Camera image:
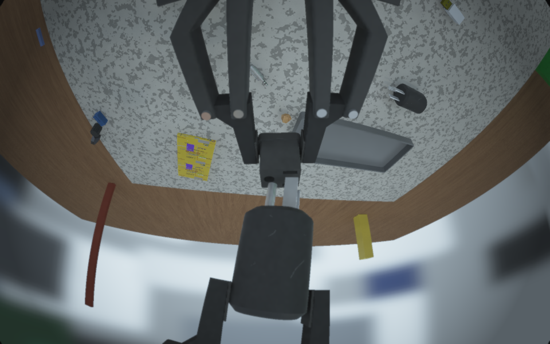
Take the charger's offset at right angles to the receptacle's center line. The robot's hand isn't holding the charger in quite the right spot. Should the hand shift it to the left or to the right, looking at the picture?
It should shift it to the left.
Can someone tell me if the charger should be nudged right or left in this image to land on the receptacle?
It should be nudged left.
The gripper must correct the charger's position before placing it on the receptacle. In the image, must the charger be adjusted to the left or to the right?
To the left
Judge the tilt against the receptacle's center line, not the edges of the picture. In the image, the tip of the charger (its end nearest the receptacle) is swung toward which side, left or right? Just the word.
right
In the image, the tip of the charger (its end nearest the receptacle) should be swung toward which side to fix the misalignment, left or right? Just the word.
left
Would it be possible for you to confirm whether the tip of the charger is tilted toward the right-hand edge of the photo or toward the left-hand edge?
It is tilted toward the right-hand edge.
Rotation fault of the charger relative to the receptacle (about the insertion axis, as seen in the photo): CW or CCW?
CCW
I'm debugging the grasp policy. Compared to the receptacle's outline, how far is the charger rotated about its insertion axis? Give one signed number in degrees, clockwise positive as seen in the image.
-9.7°
